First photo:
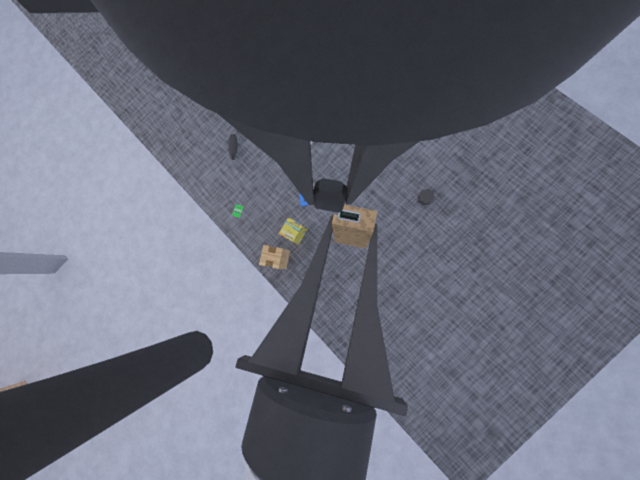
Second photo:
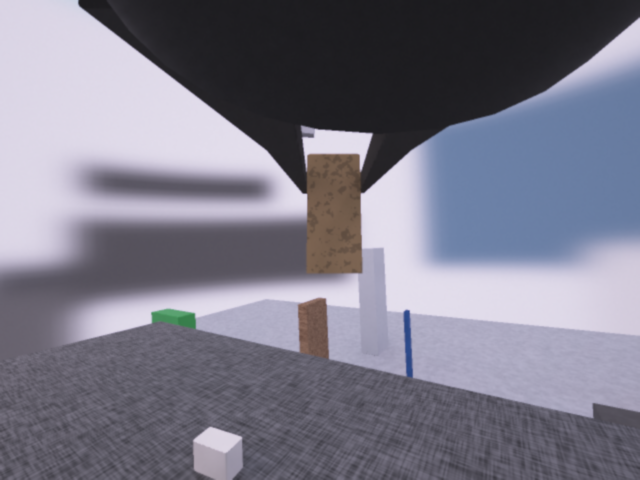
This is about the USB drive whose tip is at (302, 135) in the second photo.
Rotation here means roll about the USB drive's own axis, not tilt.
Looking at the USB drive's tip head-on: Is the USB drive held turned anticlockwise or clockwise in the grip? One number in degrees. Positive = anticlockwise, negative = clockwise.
12
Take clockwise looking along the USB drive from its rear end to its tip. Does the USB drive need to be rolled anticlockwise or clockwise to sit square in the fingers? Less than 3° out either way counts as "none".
anticlockwise
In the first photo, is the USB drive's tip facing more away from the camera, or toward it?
away
